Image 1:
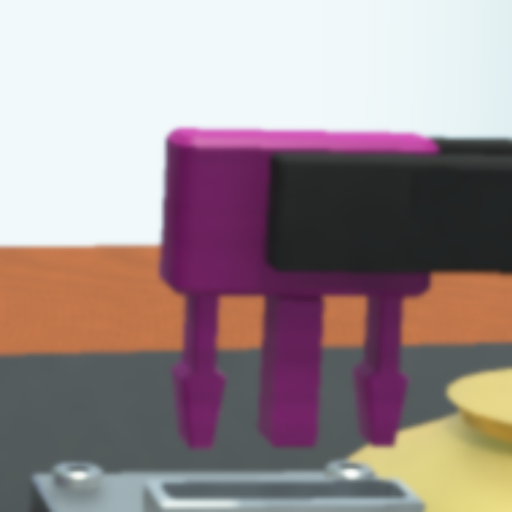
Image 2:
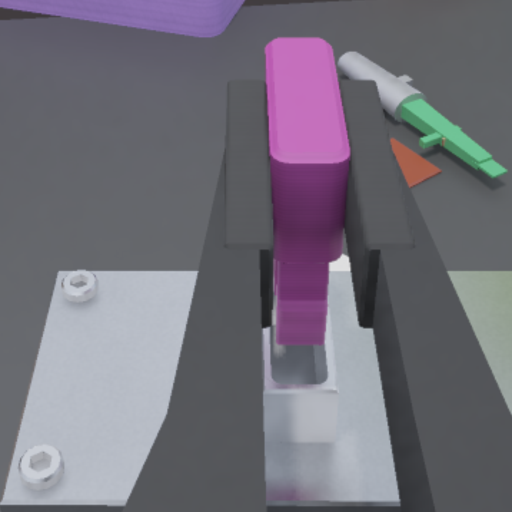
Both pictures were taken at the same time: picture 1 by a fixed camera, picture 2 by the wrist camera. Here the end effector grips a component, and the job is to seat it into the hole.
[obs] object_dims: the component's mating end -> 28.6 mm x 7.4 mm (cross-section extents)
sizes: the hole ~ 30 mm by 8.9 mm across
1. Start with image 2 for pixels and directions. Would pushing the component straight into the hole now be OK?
Yes. It's lined up and straight, so push it straight in.

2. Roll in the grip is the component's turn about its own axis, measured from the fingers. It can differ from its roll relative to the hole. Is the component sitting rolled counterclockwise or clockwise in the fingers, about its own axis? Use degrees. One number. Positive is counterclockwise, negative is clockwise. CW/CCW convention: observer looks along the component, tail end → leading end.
0.0
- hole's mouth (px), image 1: (284, 490)
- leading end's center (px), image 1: (286, 440)
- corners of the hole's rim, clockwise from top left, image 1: (157, 481), (392, 479), (411, 498), (171, 500)
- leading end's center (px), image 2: (296, 284)
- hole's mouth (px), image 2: (295, 312)
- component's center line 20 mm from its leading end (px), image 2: (300, 188)
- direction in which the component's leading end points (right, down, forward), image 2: [0.01, 0.86, 0.52]
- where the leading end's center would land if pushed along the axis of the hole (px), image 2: (295, 312)
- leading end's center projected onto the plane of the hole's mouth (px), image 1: (284, 490)
